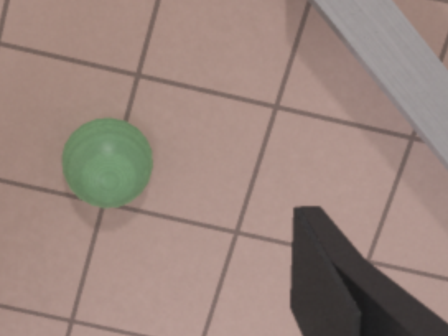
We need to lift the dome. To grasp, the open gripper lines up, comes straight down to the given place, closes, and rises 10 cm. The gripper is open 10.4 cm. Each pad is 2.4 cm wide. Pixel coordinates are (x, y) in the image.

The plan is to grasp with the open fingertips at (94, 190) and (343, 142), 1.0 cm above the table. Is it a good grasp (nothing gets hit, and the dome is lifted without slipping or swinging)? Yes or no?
No
